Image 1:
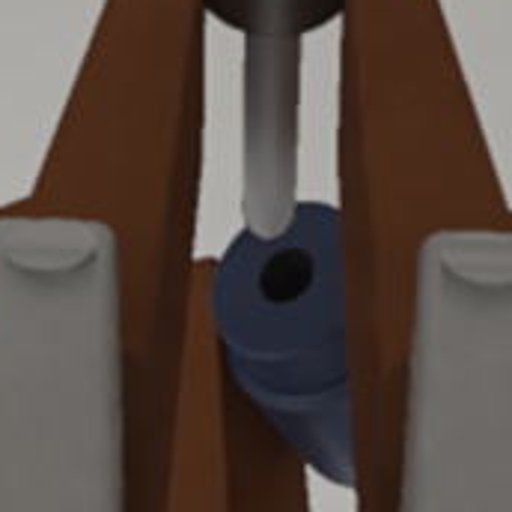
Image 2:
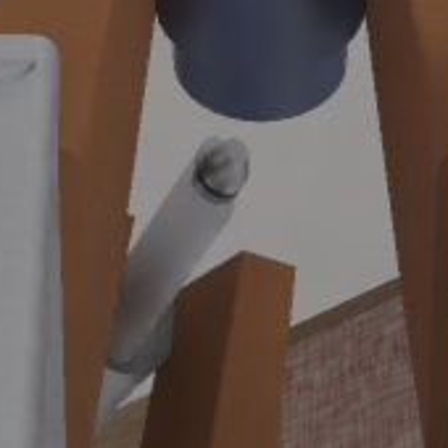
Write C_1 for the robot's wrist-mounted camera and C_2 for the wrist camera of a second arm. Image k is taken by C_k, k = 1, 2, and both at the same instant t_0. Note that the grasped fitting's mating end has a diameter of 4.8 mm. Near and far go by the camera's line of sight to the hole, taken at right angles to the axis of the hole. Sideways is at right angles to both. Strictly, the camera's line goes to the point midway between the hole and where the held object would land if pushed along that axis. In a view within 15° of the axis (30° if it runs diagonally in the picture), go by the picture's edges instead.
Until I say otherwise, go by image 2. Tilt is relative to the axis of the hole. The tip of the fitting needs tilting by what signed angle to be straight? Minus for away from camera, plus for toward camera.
-8°
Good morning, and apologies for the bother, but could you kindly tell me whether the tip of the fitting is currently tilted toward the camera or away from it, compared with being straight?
Toward
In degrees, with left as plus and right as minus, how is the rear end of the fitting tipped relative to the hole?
+24°
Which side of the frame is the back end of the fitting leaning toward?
Left
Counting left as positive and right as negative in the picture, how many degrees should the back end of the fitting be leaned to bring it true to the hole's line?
-24°
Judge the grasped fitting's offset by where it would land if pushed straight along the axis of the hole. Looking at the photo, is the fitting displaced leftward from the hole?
Yes
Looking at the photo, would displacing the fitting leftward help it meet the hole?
No
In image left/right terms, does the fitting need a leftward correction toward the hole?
No
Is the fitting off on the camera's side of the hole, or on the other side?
the camera's side
